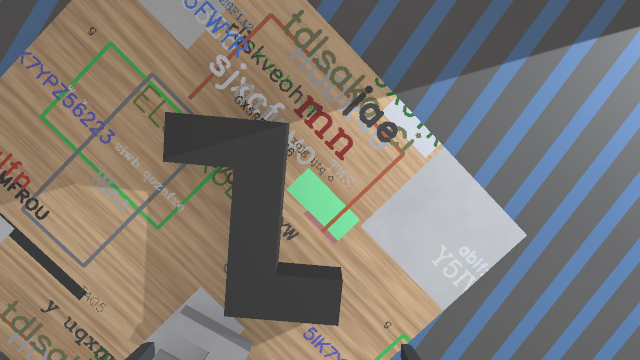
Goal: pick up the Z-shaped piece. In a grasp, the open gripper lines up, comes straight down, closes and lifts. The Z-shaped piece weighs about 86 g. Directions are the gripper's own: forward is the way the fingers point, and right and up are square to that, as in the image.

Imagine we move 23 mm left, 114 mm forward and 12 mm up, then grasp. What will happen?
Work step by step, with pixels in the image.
Open fingertips: [190, 214] and [315, 215]
Their height above the table: 19 mm
Way in: clear.
The fingers overlap it by 3 mm from their tips.
Width at the pads: 24 mm
Once gripped, the pads press on it head-on.
Weight: about 86 g
Center of mass: [257, 217], 4 mm horizontally from the middle of where it's gripped
The pads can hold that.
Answer: It's held firmly, and lifts cleanly.

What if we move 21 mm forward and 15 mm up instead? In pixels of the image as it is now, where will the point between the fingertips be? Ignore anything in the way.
[284, 267]

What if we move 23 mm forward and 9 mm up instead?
[284, 284]
